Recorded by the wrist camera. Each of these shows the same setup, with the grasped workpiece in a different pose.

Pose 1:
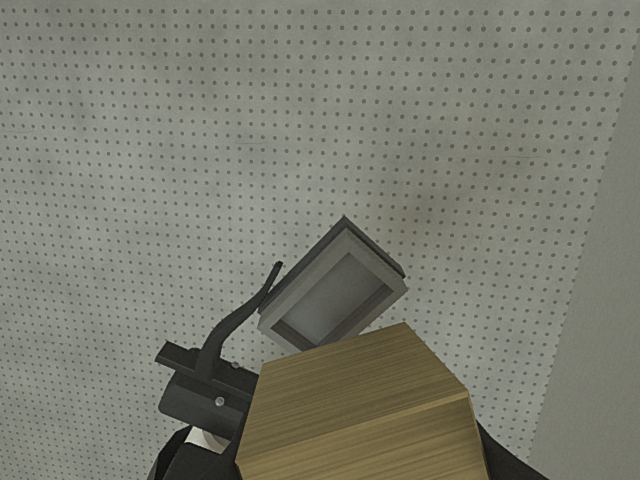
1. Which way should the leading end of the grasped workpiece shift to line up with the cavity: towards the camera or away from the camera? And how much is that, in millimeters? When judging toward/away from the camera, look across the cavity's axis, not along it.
3.0 mm towards

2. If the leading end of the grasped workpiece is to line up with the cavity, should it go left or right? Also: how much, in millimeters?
3.3 mm left

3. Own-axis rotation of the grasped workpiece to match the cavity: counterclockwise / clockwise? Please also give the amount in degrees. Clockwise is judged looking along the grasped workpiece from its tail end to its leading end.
32° counterclockwise

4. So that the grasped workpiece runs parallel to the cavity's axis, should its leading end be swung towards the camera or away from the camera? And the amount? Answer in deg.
16° towards

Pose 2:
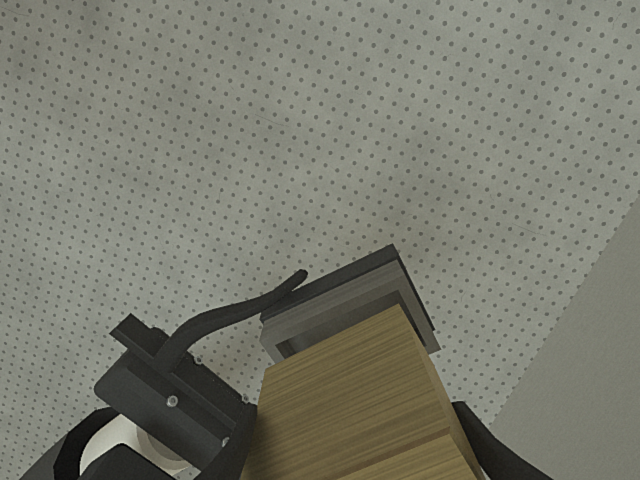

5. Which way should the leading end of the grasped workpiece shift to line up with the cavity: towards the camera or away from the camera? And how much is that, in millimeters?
3.2 mm away

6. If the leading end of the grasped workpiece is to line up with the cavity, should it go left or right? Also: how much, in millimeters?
1.4 mm right

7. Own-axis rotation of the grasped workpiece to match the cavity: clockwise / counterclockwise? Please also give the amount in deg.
2° clockwise

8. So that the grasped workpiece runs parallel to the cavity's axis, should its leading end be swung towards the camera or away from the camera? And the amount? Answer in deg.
1° towards

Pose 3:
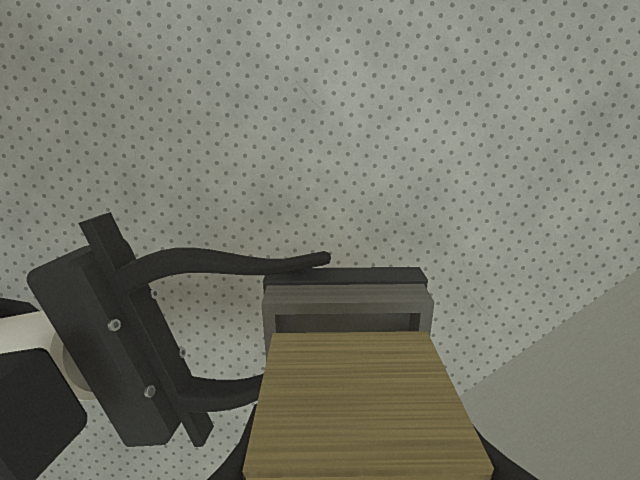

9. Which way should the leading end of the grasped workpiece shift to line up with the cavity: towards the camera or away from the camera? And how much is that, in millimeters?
0.0 mm

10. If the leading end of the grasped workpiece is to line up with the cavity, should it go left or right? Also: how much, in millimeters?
0.0 mm

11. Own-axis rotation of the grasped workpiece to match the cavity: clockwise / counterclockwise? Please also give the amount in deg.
0°

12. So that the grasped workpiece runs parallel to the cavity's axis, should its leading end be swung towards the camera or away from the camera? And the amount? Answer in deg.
0°

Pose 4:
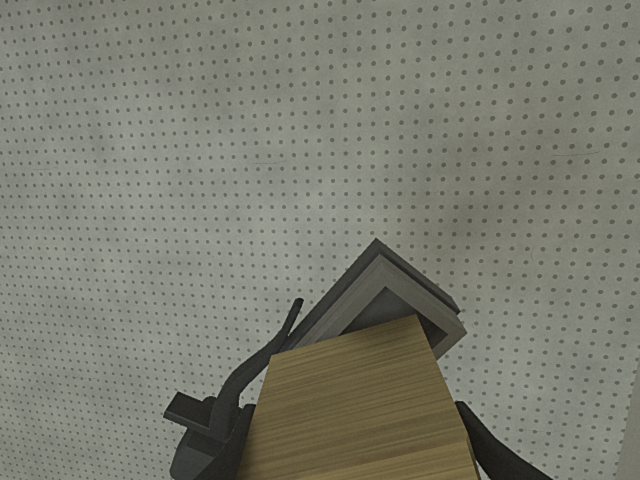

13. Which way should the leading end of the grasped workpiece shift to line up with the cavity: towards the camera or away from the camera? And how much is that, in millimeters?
0.1 mm towards

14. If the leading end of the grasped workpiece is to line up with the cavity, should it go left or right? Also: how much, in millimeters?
4.1 mm right

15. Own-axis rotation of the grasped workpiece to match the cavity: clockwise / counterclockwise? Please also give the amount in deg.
32° counterclockwise

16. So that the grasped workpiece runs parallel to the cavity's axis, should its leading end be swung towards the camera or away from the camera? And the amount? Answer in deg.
1° towards

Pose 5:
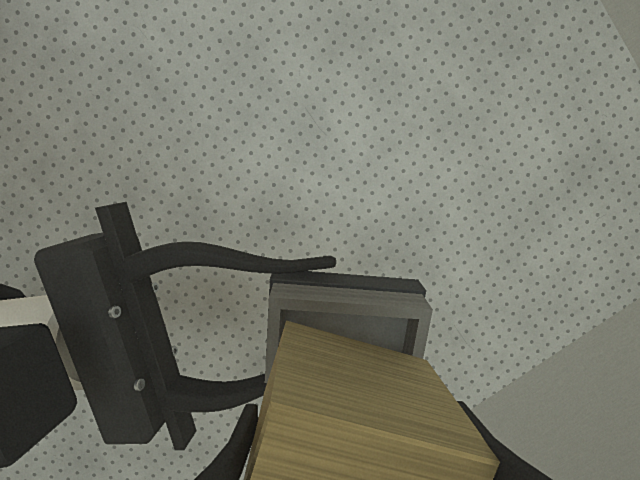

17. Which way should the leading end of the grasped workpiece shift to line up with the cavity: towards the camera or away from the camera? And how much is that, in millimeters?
2.3 mm towards

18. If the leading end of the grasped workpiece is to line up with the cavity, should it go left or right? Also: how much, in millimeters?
1.5 mm right

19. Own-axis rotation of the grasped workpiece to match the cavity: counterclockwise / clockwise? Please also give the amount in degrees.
12° counterclockwise

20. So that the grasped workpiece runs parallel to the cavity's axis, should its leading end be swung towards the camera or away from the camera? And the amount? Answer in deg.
9° towards

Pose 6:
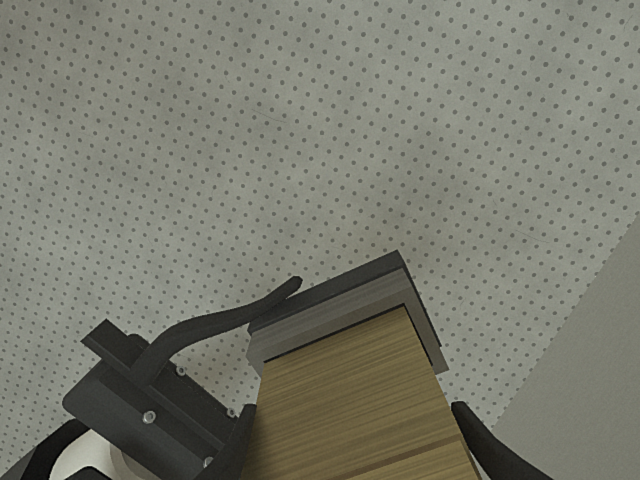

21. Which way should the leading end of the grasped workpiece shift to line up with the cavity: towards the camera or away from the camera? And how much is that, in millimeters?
0.1 mm away

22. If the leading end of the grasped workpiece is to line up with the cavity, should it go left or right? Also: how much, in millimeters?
0.2 mm right

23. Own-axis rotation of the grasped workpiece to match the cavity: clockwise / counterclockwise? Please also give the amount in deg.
0°

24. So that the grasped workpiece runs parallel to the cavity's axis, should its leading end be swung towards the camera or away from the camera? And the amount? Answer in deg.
0°

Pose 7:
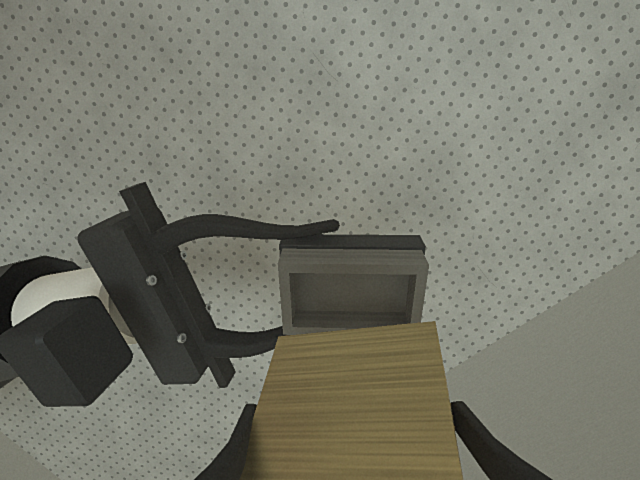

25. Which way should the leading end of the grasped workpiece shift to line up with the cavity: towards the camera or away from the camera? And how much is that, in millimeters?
1.7 mm away

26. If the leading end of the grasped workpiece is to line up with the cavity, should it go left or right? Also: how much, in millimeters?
2.4 mm left

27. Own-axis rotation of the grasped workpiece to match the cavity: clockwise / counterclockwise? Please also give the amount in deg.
16° clockwise

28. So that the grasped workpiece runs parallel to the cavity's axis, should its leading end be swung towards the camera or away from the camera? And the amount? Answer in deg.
9° away
